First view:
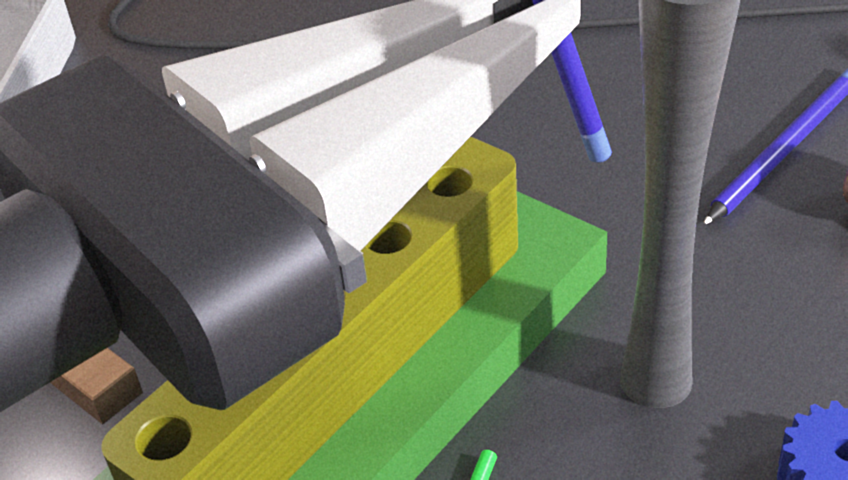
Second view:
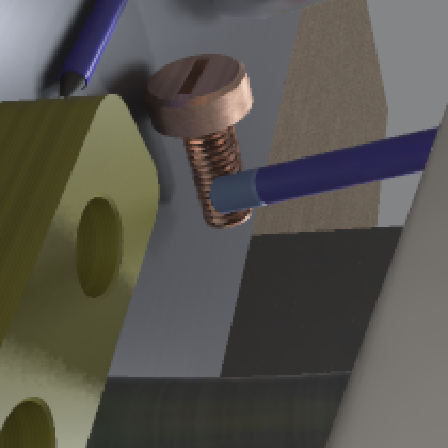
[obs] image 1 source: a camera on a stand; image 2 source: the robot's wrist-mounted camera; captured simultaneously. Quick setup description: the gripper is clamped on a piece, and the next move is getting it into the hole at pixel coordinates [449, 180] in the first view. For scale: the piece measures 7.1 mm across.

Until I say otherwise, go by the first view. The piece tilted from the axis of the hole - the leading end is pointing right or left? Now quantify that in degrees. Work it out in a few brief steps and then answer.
Leading end at (600, 157)
30 mm back along its center line: (572, 75)
If it were straight, that would be at (603, 77)
The difference has a component of 30.7 px left
At about 3.48 px/mm, that's 30.7 / 3.48 = 8.8 mm
Its rear end leans asin(8.8 / 30) = 17° that way, so its leading end points right
So: right, 17 degrees
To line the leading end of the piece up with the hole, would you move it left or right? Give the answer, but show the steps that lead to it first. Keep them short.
Leading end at (600, 157), hole at (449, 180)
Gap along the axis ≈ 1.0 mm
Pushed straight in, it lands at (600, 160)
Its miss has a component of 151.9 px right
Scale that way ≈ 3.3 px/mm
Offset = 151.9 / 3.3 = 46.0 mm
So: left
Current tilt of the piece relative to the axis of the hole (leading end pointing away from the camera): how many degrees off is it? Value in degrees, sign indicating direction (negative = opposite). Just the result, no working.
-7
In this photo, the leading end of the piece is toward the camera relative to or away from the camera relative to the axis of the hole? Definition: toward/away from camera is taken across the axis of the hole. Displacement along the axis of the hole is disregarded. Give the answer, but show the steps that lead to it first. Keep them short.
The first view: leading end at (600, 157), hole at (449, 180)
The second view: leading end at (217, 196), hole at (100, 246)
Let g be the gap along the axis, d the offset away from the first view's camera, and s the offset to the right in the first view
s ≈ 46.0 mm
In the first view it looks 3.4 mm out along the axis: 0.76 g + 0.65 d - 0.05 s = 3.4
In the second view it looks -8.0 mm across the axis (down is positive): -1.0 d = -8.0
Solving: g = 0.7 mm, d = 8.0 mm
So: away
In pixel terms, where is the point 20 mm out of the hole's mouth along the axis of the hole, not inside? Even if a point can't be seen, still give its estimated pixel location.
(445, 129)
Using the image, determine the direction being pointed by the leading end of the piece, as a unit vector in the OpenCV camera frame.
[0.36, 0.76, 0.54]
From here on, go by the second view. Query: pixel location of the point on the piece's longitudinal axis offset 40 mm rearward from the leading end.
(406, 154)
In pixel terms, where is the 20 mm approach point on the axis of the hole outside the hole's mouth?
(241, 238)
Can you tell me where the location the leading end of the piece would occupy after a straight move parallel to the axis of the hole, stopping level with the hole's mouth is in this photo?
(212, 196)
